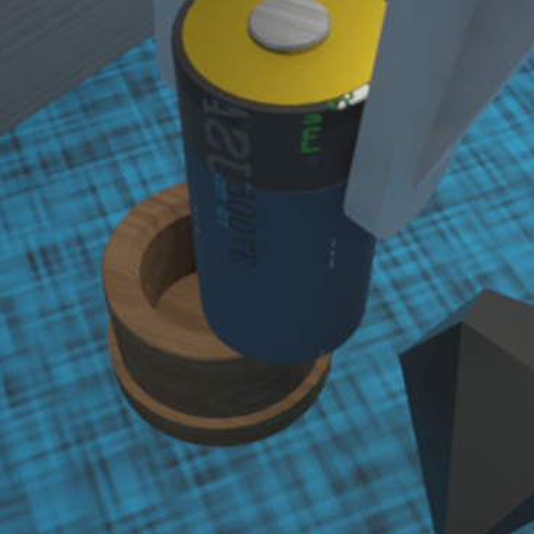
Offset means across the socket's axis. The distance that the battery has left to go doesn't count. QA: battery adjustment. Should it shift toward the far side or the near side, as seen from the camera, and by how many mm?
Far side, 16.0 mm
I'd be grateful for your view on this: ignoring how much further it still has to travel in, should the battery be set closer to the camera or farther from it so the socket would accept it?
farther
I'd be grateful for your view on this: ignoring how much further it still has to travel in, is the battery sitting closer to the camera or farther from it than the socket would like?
closer
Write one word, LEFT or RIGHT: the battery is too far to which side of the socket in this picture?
RIGHT
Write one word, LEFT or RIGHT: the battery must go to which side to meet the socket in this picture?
LEFT
